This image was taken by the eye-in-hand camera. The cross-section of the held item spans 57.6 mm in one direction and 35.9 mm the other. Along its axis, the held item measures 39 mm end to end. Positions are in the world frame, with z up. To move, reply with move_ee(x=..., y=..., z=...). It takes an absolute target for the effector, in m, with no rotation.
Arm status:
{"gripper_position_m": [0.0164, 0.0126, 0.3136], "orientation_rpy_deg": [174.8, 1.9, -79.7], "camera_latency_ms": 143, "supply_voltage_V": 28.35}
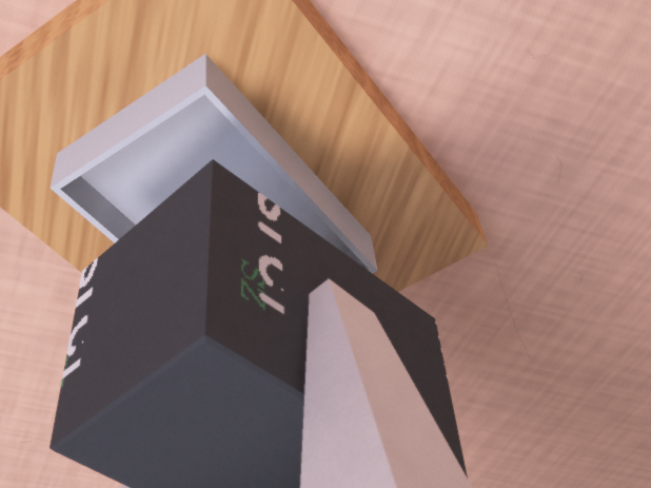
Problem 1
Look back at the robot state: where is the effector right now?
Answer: [0.0164, 0.0126, 0.3136]
